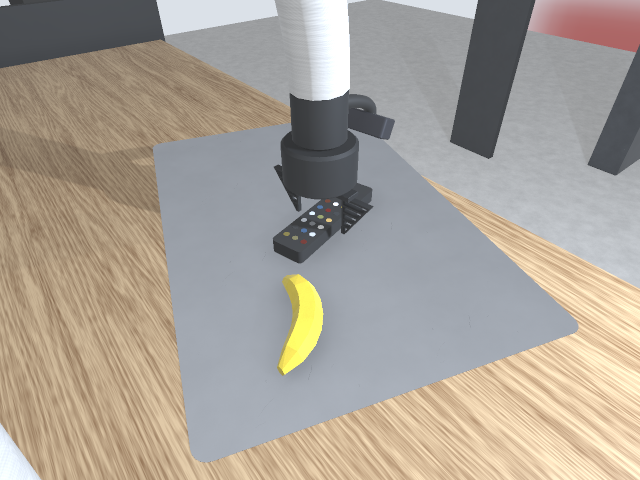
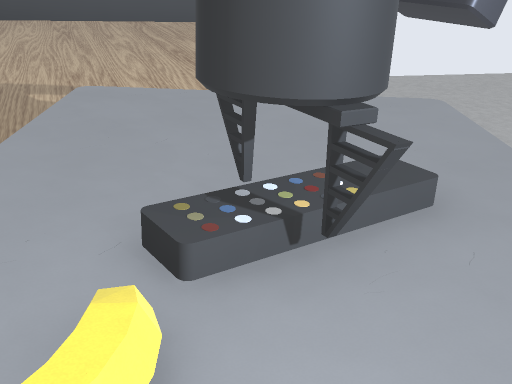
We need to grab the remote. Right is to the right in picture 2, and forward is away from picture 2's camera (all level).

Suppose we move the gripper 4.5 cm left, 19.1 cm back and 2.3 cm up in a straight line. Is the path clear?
No
